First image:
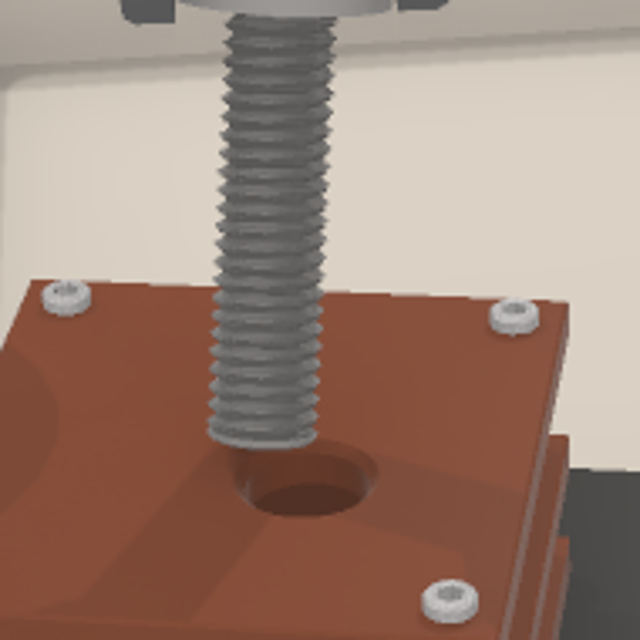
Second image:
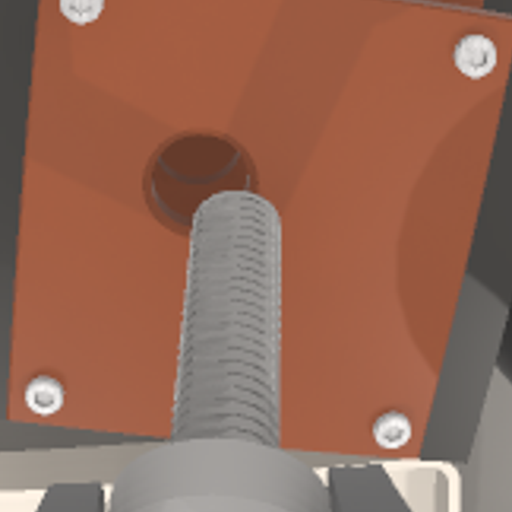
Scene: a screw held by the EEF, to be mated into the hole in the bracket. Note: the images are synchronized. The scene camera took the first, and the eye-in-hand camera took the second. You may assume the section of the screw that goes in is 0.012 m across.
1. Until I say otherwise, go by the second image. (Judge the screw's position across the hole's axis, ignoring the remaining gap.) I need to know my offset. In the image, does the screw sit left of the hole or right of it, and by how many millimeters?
Right of it, 4.3 mm
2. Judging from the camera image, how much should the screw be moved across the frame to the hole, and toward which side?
4.3 mm toward the left
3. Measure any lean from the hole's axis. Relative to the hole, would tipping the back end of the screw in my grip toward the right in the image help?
Yes
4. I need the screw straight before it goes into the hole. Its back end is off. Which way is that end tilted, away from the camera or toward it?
Away from the camera.
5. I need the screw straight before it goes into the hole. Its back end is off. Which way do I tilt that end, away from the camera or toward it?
Toward the camera.
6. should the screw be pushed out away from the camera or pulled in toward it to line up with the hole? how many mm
pulled in toward the camera, 5.2 mm
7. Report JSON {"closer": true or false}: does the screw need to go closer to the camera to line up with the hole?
{"closer": true}
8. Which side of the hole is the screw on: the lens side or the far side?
the far side
